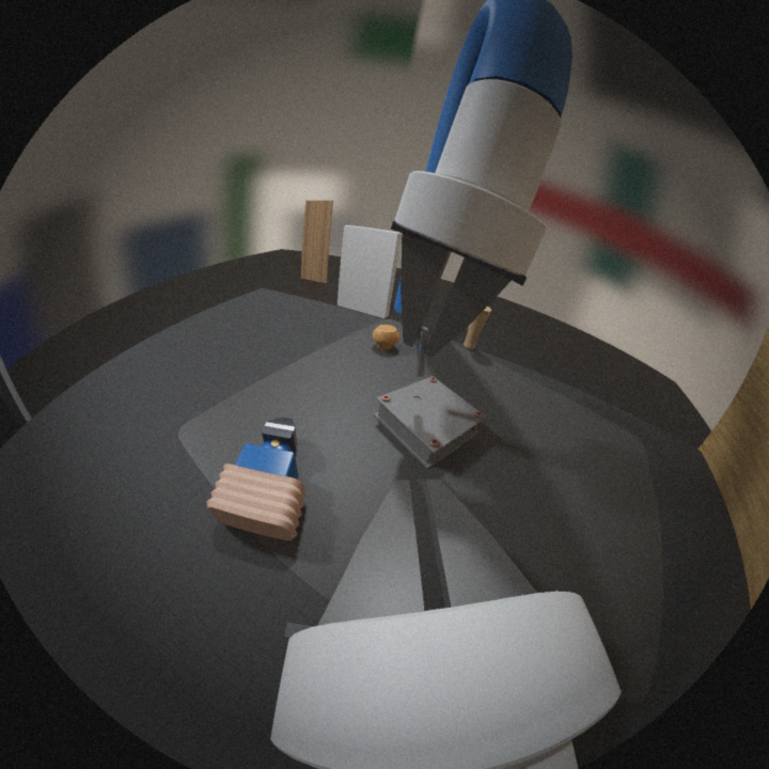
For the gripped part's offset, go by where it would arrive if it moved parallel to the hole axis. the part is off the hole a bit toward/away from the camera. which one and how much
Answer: toward, 5 mm
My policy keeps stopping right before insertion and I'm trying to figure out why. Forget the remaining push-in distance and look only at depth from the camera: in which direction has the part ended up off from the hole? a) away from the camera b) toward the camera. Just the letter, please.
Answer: b
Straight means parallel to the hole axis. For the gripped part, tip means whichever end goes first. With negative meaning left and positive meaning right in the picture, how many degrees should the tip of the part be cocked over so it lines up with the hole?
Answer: -8°
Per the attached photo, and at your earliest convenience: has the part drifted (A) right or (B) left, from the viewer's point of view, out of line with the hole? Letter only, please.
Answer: B
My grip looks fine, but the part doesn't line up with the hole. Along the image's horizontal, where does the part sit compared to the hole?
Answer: To the left of it.
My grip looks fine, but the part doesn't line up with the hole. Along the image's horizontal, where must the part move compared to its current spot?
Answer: To the right of it.
